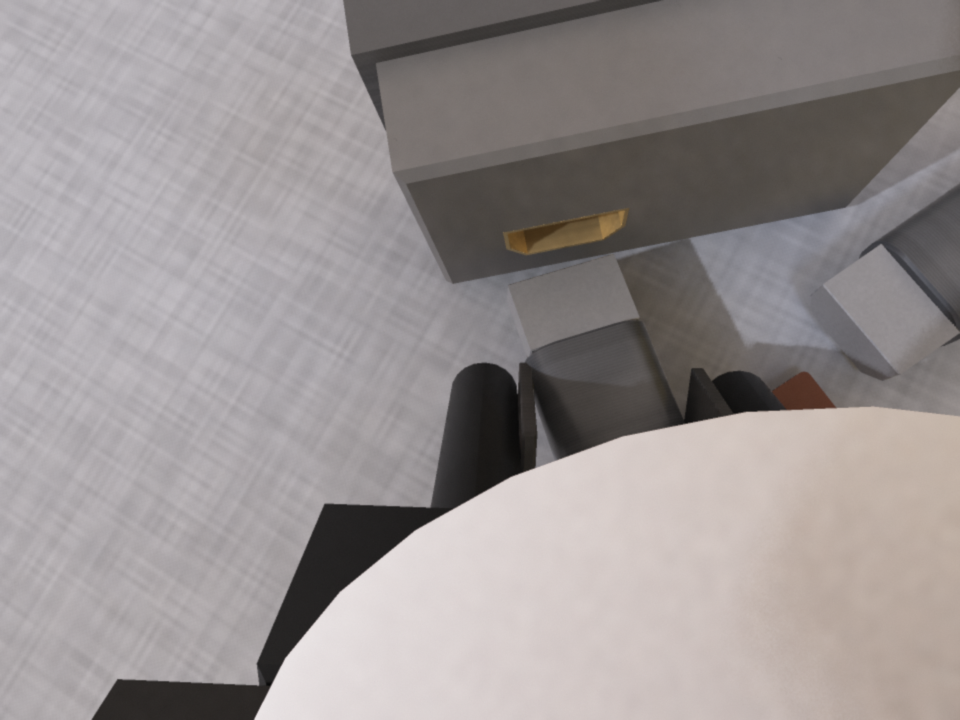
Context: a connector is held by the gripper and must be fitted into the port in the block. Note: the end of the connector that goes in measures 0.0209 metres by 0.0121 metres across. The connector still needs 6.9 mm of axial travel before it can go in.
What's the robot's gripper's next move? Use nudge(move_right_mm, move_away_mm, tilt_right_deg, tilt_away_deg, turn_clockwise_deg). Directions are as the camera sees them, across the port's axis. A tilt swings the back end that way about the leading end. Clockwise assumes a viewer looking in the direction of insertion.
nudge(3.2, -6.0, -9, 3, -7)
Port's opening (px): (565, 234)
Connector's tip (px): (557, 281)
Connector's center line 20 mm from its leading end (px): (593, 376)
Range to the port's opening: 14.0 cm
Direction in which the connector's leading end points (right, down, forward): [-0.30, -0.91, 0.29]
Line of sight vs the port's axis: 69 deg
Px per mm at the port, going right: 5.4
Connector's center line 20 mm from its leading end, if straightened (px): (577, 381)
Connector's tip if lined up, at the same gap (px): (572, 268)
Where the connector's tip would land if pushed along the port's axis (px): (551, 248)
